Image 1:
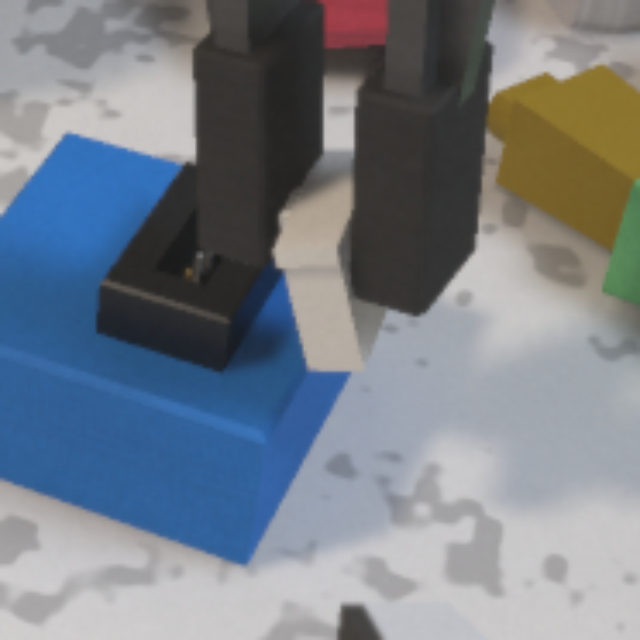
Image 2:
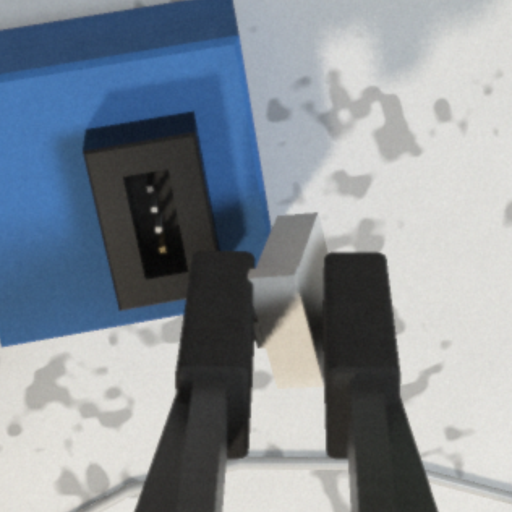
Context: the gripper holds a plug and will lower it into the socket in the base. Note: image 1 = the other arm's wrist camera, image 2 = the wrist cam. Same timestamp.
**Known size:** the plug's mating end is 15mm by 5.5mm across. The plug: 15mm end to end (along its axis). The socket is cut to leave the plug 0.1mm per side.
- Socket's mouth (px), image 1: (206, 236)
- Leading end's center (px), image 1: (355, 324)
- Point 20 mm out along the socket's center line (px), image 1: (226, 77)
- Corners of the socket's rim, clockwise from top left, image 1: (207, 189), (257, 204), (205, 285), (153, 269)
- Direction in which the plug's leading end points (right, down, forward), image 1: [0.33, 0.76, 0.56]
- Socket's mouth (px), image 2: (156, 225)
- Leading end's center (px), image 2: (310, 261)
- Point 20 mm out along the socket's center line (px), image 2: (156, 309)
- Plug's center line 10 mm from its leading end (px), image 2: (294, 307)
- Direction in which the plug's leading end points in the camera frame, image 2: [0.18, -0.45, 0.88]
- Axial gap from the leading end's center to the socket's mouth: 1 mm
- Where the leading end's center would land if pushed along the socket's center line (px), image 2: (309, 255)
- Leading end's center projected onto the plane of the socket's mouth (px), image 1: (353, 335)

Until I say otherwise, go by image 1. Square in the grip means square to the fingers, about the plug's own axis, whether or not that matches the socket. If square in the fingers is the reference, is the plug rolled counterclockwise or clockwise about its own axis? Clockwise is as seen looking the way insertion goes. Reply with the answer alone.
Counterclockwise

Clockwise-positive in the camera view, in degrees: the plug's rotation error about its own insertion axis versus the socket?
-5°

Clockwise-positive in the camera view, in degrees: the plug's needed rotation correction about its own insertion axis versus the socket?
5°

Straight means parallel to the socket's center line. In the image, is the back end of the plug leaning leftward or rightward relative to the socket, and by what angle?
Leftward, 18°

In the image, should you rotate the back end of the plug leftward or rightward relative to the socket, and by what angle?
Rightward, 18°

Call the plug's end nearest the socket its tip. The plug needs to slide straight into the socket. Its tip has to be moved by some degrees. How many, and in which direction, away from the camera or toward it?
2 degrees, away from the camera.

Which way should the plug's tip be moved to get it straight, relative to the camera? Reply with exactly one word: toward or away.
away

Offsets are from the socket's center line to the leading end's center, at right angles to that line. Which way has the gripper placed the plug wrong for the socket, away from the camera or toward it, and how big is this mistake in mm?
Toward the camera, 13 mm.

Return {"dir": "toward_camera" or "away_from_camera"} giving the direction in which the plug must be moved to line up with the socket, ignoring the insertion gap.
{"dir": "away_from_camera"}

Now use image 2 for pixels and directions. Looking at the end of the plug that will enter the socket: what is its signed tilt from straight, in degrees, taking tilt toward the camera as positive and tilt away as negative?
4°

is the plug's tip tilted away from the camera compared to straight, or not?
no
